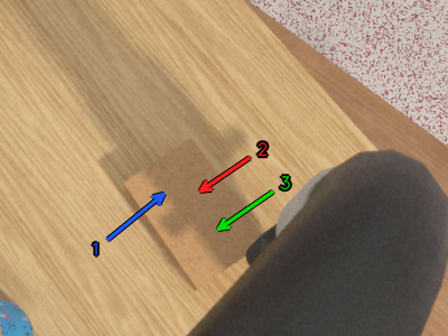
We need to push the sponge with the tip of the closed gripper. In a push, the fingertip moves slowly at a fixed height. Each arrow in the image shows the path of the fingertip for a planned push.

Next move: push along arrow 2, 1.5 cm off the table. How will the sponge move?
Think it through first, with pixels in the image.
The push goes from [249, 158] to [201, 190].
In the image, it goes mostly left.
The center of mass is at [193, 215].
The push's line passes above the center of mass.
Pushing left, above the center of mass, turns it counterclockwise.
Answer: It slides, and turns counterclockwise by about 15° (seen from above).
